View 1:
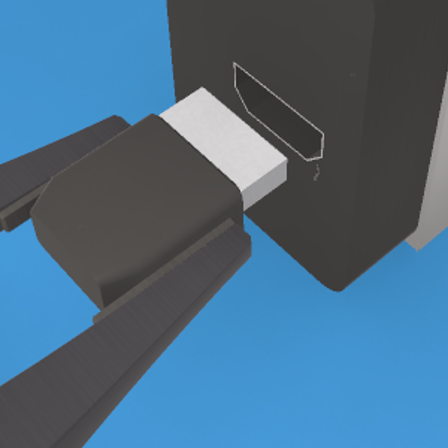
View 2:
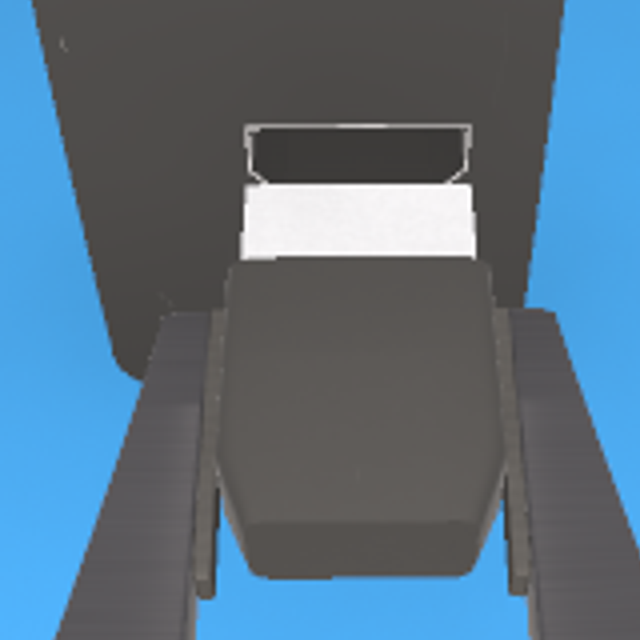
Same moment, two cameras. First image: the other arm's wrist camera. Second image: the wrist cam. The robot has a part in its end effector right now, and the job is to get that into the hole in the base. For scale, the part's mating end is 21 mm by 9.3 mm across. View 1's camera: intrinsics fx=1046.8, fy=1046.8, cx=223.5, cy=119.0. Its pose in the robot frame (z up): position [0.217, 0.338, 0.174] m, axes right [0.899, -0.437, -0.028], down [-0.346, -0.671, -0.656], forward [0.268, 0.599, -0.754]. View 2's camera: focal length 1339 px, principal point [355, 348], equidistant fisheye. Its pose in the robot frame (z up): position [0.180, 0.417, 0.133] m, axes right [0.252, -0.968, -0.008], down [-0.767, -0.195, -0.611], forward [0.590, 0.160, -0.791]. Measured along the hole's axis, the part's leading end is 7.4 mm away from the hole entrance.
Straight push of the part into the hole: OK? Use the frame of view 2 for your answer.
Yes. It's lined up and straight, so guide it straight in.
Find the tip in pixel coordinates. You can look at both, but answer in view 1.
[244, 138]
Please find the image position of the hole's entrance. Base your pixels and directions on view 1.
[277, 116]
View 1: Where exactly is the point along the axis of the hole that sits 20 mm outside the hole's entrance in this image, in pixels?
[187, 179]
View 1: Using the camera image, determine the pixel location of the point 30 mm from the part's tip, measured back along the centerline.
[101, 238]
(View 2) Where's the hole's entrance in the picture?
[358, 162]
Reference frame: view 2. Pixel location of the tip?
[358, 215]
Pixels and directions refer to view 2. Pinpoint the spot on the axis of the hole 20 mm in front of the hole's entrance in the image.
[360, 317]
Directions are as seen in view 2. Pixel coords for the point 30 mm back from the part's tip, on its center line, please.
[361, 482]
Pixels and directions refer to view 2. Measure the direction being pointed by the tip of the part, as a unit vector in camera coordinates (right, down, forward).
[-0.01, -0.79, 0.61]
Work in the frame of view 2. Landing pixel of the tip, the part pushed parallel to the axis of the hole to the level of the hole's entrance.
[357, 162]
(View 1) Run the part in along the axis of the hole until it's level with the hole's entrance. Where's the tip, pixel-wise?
[277, 116]
